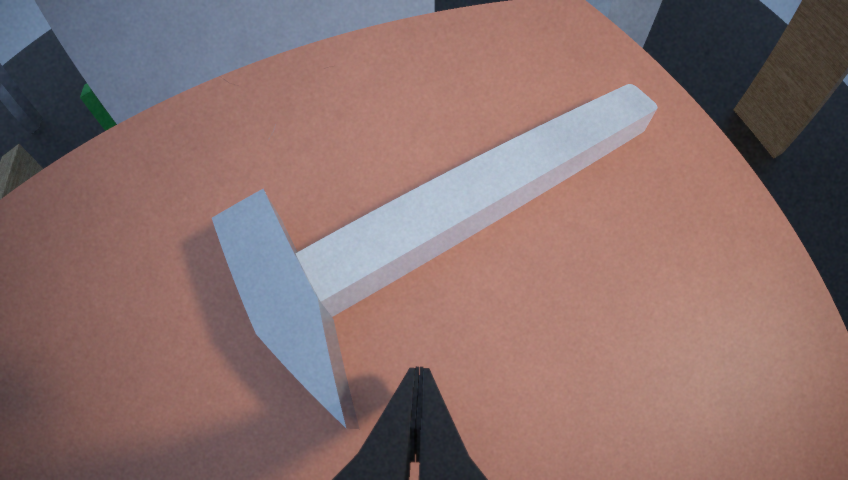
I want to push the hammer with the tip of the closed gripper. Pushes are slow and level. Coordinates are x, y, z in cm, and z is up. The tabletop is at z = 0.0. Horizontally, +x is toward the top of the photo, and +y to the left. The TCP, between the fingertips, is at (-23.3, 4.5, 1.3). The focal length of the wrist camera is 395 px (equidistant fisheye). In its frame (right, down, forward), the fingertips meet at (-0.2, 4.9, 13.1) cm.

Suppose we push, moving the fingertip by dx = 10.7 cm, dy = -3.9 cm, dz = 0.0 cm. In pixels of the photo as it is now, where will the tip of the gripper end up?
(502, 141)

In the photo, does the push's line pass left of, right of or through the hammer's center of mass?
Right of it

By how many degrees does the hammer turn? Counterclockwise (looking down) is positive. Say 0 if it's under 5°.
15
